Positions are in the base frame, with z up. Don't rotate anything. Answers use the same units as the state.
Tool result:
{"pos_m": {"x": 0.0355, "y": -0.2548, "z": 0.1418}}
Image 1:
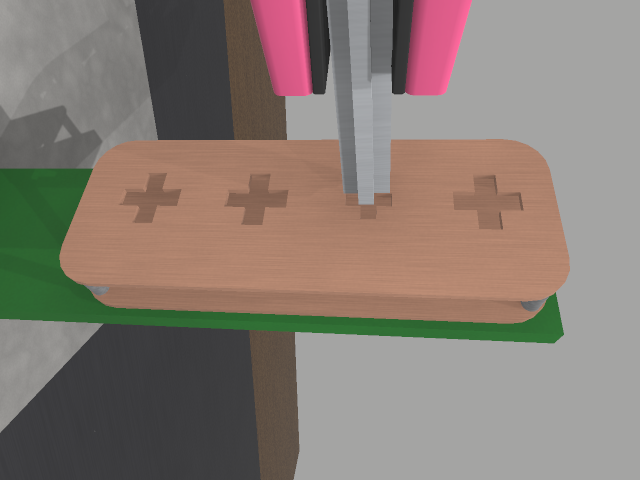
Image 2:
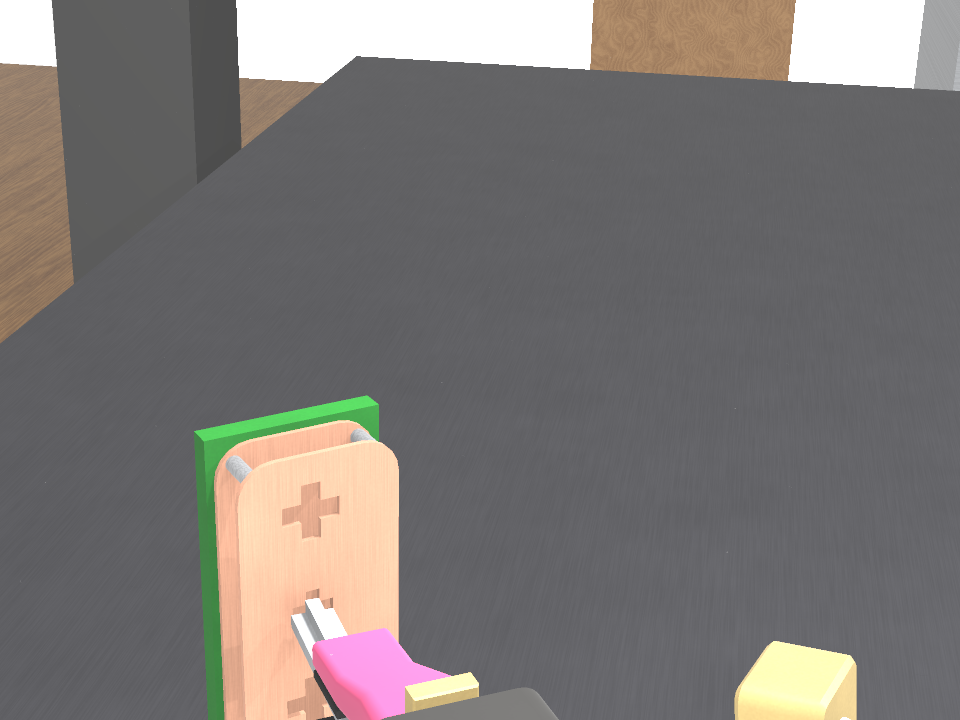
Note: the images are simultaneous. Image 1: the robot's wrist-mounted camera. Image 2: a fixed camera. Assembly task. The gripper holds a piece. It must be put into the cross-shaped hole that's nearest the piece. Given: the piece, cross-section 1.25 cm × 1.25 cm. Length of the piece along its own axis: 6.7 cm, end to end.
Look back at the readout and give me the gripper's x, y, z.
{"x": 0.0355, "y": -0.2548, "z": 0.1418}
